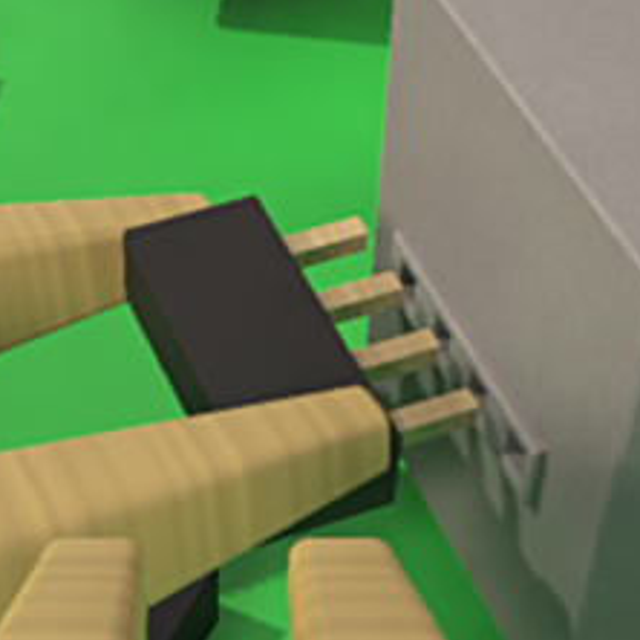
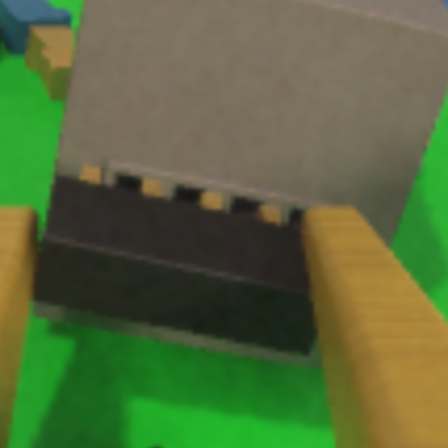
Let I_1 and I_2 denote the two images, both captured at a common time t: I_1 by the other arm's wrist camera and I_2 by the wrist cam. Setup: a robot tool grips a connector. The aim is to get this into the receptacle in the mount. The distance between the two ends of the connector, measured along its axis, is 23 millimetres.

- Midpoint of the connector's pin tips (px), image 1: (414, 316)
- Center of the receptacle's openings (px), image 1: (455, 364)
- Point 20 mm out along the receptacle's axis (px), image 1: (257, 418)
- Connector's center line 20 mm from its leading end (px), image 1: (219, 374)
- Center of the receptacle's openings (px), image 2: (215, 207)
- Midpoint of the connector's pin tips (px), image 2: (180, 194)
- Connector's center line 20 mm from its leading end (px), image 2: (181, 283)
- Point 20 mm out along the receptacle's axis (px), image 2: (216, 294)
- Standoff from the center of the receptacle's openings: 2.1 mm
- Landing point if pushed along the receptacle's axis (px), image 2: (180, 186)
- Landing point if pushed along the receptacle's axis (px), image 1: (434, 311)
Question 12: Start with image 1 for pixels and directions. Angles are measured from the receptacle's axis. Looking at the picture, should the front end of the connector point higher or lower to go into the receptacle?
lower
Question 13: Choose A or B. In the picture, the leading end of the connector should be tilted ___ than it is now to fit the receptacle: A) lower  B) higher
A
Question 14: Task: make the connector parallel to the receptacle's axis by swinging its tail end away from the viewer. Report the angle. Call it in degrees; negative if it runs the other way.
1
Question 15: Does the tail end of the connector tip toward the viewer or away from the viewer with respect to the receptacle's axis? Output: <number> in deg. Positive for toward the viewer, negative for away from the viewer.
1
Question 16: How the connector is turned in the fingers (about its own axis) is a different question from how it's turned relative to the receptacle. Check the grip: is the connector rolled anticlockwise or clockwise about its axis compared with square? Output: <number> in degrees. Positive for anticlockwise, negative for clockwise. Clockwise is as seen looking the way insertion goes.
-14
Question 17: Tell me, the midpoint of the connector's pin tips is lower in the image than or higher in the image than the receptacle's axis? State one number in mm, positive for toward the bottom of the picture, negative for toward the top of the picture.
-5.3
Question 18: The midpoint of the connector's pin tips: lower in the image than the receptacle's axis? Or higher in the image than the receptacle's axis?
Higher
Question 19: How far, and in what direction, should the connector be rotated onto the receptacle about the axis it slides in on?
3 degrees counterclockwise
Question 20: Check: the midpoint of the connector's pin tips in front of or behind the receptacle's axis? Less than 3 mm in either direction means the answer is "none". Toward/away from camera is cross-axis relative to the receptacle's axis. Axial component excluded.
none
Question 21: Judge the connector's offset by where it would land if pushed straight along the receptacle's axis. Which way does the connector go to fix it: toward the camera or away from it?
Toward the camera, 2.0 mm.
